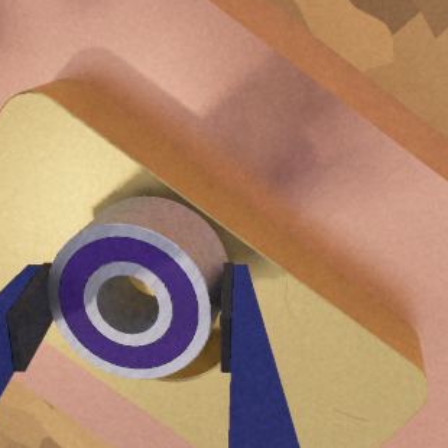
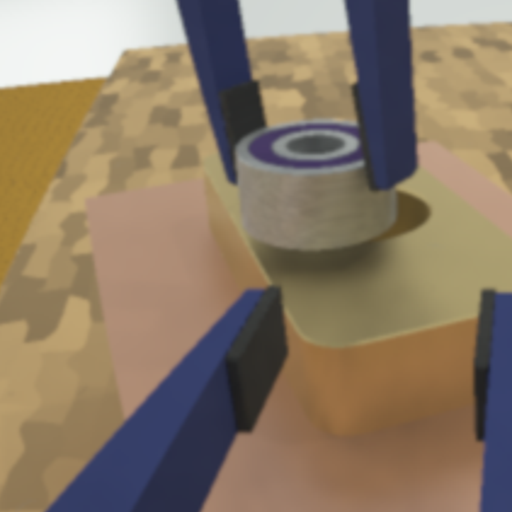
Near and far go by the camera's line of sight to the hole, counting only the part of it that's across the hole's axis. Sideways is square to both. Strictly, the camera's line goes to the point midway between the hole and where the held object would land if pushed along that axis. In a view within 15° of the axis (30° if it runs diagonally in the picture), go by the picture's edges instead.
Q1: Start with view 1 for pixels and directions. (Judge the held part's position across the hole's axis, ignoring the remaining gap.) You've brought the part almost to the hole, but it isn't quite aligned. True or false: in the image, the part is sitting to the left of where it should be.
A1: True
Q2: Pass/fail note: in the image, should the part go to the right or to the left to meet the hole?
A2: To the right
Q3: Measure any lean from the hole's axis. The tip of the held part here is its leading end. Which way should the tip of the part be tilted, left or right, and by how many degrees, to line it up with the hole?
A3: Left, 2 degrees
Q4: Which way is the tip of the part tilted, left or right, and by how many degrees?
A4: Right, 2 degrees
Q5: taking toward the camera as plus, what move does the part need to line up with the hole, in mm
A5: -14 mm
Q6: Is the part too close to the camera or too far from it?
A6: Too close
